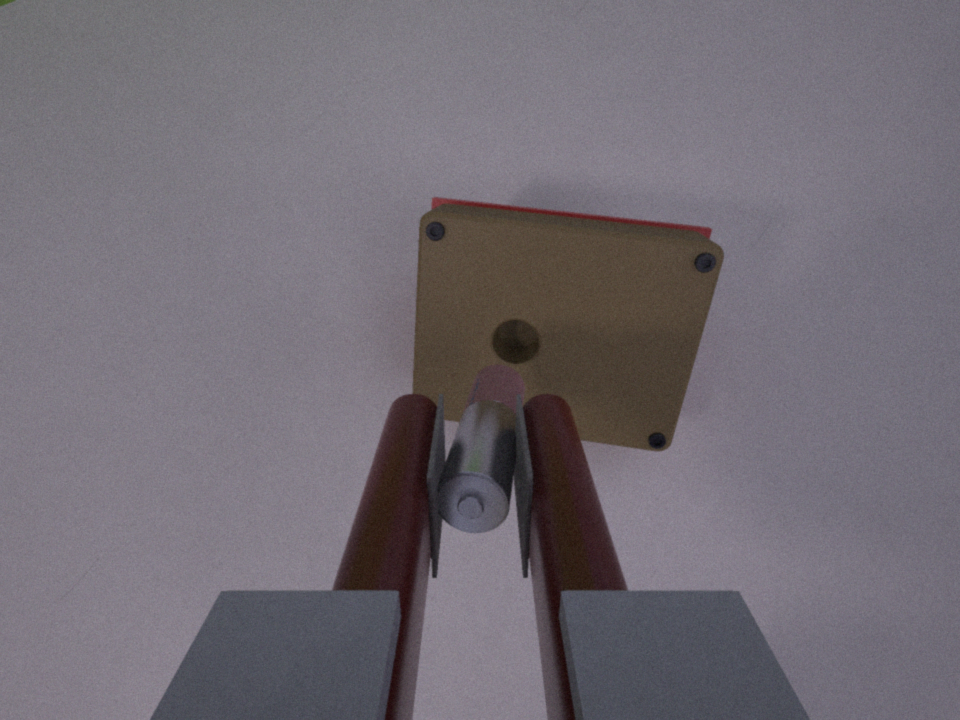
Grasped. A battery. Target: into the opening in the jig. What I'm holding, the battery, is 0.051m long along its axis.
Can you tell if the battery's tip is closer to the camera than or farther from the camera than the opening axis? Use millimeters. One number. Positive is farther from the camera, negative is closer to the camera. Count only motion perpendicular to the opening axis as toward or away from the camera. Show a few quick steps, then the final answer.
Tip at (498, 387), opening at (515, 343)
Gap along the axis ≈ 28.5 mm
Pushed straight in, it lands at (507, 349)
Its miss has a component of 7.8 px farther from the camera
Scale that way ≈ 2.86 px/mm
Offset = 7.8 / 2.86 = 2.7 mm
Answer: +2.7

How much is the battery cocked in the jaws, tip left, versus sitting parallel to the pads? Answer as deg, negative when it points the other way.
-8
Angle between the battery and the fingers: 8 degrees
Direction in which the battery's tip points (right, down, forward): [0.14, -0.39, 0.91]
